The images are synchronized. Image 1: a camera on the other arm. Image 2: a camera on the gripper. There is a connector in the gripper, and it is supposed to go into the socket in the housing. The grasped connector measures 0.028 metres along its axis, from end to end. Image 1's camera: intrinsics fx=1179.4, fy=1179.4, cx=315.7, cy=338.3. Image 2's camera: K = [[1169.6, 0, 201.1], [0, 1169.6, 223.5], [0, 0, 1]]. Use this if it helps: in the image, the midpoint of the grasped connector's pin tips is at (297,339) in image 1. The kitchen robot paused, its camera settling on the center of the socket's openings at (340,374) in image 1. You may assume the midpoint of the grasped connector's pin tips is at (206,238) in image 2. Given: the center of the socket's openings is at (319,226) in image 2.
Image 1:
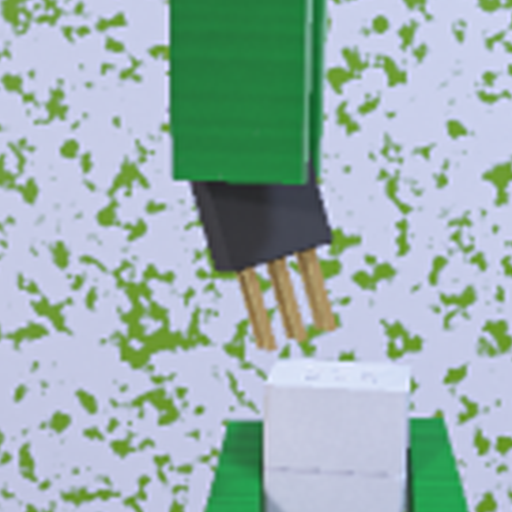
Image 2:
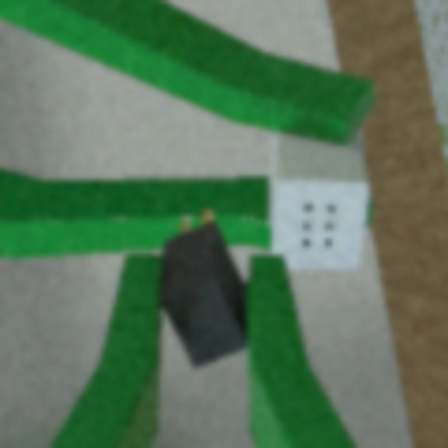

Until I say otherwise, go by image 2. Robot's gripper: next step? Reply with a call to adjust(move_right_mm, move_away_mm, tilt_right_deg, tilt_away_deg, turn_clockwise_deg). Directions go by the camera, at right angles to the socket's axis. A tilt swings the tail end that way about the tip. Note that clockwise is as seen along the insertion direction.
adjust(17.1, 4.5, -2, 17, 25)
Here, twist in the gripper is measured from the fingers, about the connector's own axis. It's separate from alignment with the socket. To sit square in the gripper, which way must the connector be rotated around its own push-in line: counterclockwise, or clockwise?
It must be rotated clockwise, by 24.5 degrees.
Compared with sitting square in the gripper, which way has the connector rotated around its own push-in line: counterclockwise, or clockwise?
It has rotated counterclockwise, by 24.5 degrees.
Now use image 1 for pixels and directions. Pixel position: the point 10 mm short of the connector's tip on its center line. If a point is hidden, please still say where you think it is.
(272,250)
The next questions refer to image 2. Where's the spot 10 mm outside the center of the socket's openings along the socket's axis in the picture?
(322,269)
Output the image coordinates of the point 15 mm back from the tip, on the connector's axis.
(205,280)
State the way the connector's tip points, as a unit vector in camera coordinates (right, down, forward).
[0.01, -0.38, 0.93]
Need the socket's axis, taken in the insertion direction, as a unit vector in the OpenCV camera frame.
[0.03, -0.63, 0.77]
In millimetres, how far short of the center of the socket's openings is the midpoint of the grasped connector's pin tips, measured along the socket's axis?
7.9 mm
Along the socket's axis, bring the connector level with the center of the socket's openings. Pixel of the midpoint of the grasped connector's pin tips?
(207,205)
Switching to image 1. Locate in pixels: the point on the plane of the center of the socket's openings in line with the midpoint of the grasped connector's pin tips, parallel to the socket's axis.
(295,409)
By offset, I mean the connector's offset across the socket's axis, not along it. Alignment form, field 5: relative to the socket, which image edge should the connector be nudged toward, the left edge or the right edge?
Right edge
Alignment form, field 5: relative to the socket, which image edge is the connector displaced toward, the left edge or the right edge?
Left edge
